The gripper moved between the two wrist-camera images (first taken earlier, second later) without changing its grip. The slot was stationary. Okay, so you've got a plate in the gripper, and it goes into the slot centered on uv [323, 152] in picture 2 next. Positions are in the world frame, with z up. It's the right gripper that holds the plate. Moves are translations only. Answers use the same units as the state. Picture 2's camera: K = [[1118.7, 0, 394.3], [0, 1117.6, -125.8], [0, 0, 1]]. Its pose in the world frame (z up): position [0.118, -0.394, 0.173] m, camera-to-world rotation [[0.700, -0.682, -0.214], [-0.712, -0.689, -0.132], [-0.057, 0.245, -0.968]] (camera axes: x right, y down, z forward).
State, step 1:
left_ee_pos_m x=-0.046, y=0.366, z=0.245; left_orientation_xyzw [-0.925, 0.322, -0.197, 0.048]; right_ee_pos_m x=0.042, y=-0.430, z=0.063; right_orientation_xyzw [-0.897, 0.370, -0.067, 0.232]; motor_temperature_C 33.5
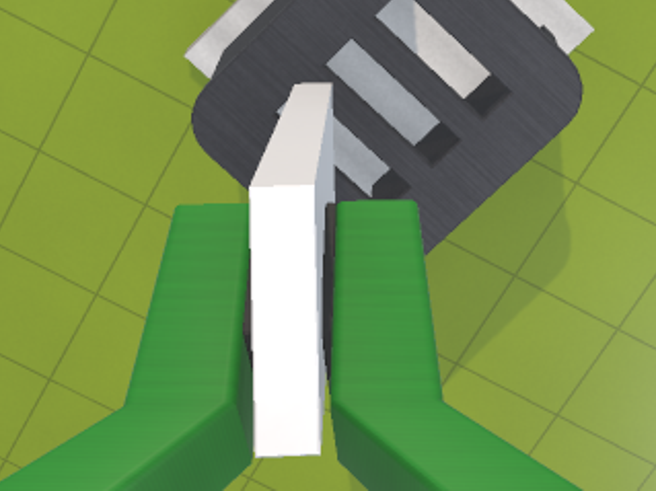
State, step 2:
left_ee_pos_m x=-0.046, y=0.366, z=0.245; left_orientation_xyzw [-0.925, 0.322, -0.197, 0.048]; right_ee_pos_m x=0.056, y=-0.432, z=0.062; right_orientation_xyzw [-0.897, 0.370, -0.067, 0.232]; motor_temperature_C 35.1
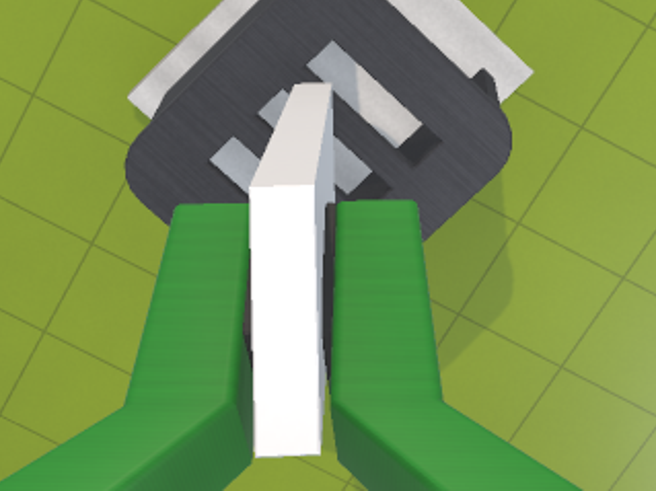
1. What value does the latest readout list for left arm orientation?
[-0.925, 0.322, -0.197, 0.048]

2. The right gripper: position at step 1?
x=0.042, y=-0.430, z=0.063
